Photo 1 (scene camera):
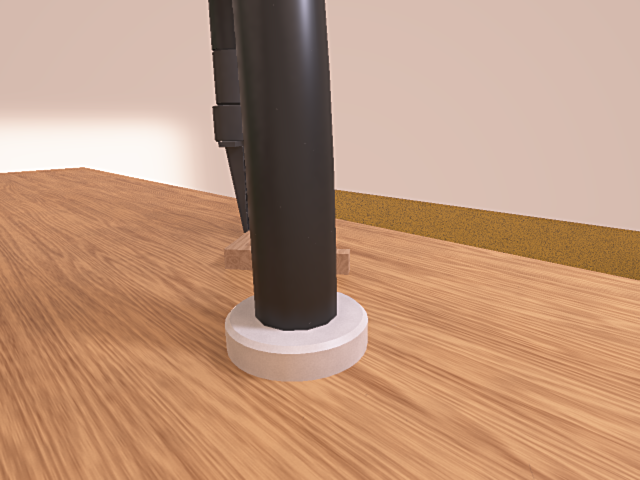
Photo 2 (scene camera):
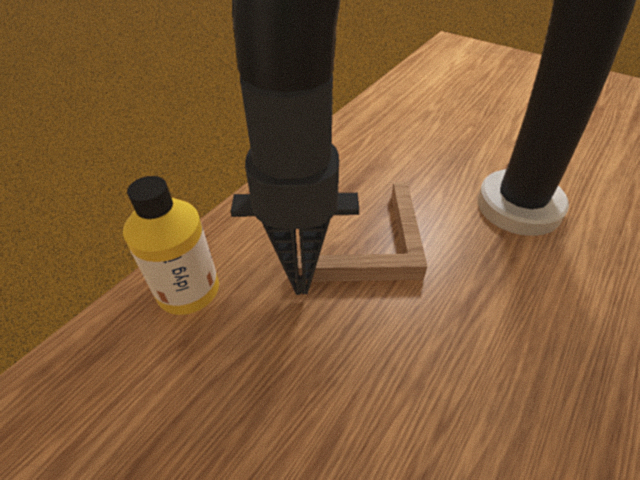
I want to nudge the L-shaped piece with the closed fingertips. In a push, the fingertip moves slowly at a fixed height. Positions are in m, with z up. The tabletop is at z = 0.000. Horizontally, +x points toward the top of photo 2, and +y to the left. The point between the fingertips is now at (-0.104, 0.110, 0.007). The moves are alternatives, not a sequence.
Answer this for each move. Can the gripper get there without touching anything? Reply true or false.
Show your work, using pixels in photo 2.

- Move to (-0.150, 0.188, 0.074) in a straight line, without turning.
Path of the gripper's tip: (301, 292) to (188, 291)
Height above the table: 0.007 m to 0.074 m
Nothing is in the way.
Answer: true

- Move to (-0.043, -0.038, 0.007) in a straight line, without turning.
Path of the gripper's tip: (301, 292) to (451, 242)
Height above the table: 0.007 m to 0.007 m
After 0.042 m, a finger hits the L-shaped piece at (348, 267).
Answer: false

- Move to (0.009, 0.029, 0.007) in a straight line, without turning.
Path of the gripper's tip: (301, 292) to (379, 207)
Height above the table: 0.007 m to 0.007 m
After 0.019 m, a finger hits the L-shaped piece at (318, 267).
Answer: false

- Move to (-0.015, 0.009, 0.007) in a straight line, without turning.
Path of the gripper's tip: (301, 292) to (400, 223)
Height above the table: 0.007 m to 0.007 m
After 0.024 m, a finger hits the L-shaped piece at (326, 267).
Answer: false
